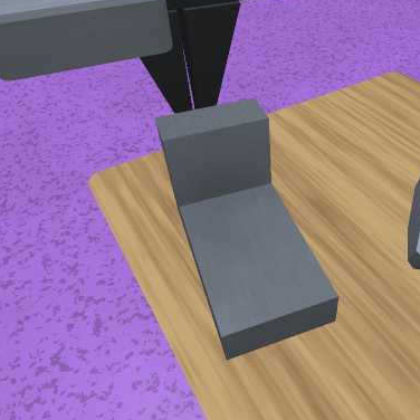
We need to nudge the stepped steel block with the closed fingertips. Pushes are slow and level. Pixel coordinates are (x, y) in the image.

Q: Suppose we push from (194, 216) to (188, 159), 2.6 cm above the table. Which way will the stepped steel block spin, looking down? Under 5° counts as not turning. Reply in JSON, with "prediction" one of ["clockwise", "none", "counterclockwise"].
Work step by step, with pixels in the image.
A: In the image, it goes mostly up.
The center of mass is at (236, 215). Projected to the push's height, it's at (234, 200).
The push's line passes left of the center of mass.
Pushing up, left of the center of mass, turns it clockwise.
Answer: {"prediction": "clockwise"}
